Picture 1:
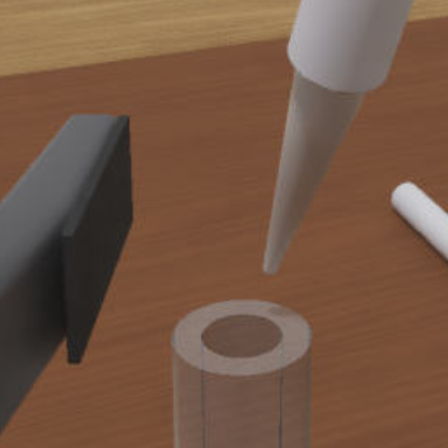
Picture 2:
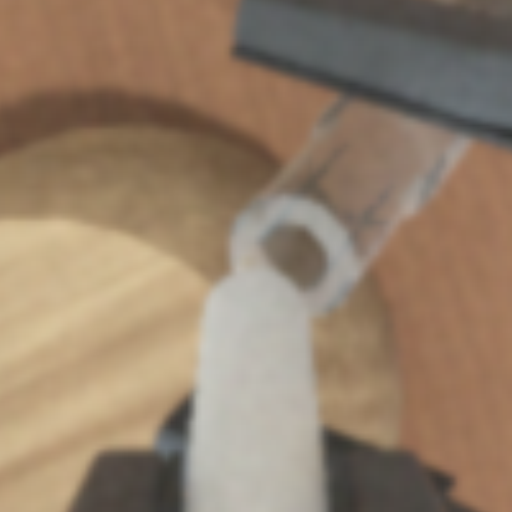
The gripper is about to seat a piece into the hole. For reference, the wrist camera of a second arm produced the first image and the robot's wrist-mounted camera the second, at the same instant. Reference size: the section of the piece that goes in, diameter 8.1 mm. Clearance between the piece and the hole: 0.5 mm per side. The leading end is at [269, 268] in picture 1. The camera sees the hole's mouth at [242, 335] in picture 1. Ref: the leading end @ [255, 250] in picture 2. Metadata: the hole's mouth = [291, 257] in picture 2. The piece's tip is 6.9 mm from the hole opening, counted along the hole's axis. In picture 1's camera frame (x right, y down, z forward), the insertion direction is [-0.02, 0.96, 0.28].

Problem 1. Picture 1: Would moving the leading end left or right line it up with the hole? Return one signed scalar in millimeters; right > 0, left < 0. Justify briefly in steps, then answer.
Leading end at [269, 268], hole at [242, 335]
Gap along the axis ≈ 6.9 mm
Pushed straight in, it lands at [269, 323]
Its miss has a component of 27.6 px right
Scale that way ≈ 8.78 px/mm
Offset = 27.6 / 8.78 = 3.1 mm
=> -3.1
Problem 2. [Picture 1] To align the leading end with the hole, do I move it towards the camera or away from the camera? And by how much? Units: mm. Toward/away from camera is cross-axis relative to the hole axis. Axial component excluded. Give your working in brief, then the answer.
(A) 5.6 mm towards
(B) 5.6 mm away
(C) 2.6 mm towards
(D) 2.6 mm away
Picture 1: leading end at [269, 268], hole at [242, 335]
Picture 2: leading end at [255, 250], hole at [291, 257]
Let g be the gap along the axis, d the offset away from picture 1's camera, and s the offset to the right in picture 1
s ≈ 3.1 mm
In picture 1 it looks 7.2 mm out along the axis: 0.85 g + 0.52 d - 0.01 s = 7.2
In picture 2 it looks -3.7 mm across the axis (right is positive): -0.89 d - 0.46 s = -3.7
Solving: g = 6.9 mm, d = 2.6 mm
=> C
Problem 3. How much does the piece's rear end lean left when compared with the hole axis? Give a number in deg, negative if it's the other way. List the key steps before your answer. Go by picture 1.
Leading end at [269, 268]
30 mm back along its center line: [336, 63]
If it were straight, that would be at [270, 17]
The difference has a component of 63.2 px right
At about 9.6 px/mm, that's 63.2 / 9.6 = 6.6 mm
Its rear end leans asin(6.6 / 30) = 13° that way, so its leading end points left
=> -13
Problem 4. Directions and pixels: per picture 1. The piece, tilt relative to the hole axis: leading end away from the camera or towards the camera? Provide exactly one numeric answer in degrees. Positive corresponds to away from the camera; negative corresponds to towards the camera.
17
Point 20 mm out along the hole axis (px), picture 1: [241, 173]
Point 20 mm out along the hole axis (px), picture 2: [235, 326]
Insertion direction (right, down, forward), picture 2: [0.33, -0.37, 0.87]
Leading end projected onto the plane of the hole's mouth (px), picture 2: [275, 228]
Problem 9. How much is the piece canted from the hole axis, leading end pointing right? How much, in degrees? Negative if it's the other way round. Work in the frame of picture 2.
-19
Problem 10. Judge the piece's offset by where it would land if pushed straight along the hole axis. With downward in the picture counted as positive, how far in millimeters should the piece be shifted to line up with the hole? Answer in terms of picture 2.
+3.5 mm
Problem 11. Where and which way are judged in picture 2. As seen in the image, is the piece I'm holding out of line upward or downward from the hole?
upward
